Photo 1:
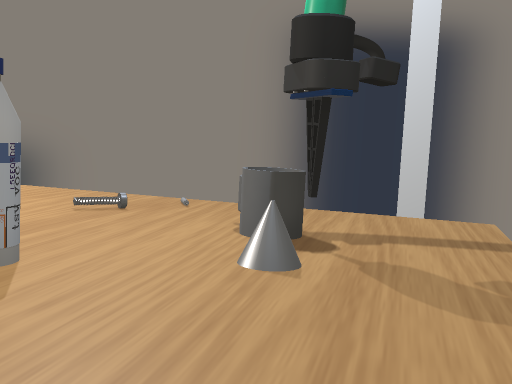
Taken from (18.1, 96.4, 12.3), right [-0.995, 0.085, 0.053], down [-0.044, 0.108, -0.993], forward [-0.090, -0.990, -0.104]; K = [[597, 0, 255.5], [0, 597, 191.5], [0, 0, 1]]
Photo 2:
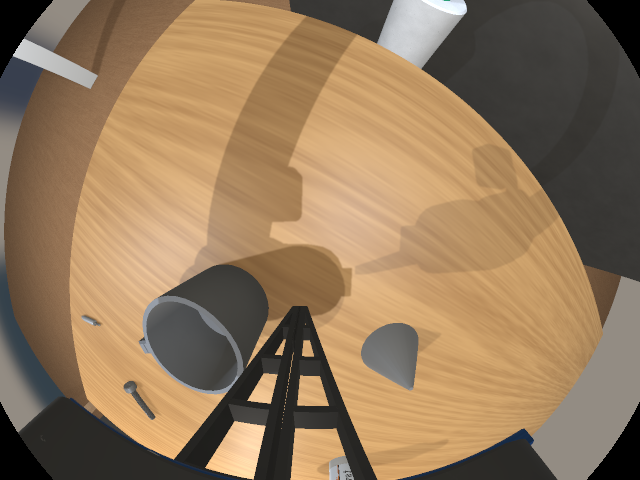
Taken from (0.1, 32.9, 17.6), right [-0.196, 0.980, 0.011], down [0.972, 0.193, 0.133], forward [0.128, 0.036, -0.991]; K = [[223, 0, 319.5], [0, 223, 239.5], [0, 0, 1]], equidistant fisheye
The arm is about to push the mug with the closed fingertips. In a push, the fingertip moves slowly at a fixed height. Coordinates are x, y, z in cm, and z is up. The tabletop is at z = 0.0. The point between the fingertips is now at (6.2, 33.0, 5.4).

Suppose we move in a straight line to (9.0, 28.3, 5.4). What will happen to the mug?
It slides along with almost no turn.

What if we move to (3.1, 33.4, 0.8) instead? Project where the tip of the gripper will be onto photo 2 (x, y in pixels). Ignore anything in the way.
(315, 249)

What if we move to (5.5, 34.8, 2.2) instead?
(329, 287)

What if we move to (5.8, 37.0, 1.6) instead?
(354, 293)

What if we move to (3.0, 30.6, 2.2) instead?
(277, 244)

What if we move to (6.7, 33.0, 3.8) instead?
(300, 307)

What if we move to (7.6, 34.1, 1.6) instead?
(314, 307)

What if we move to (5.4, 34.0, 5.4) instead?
(318, 302)
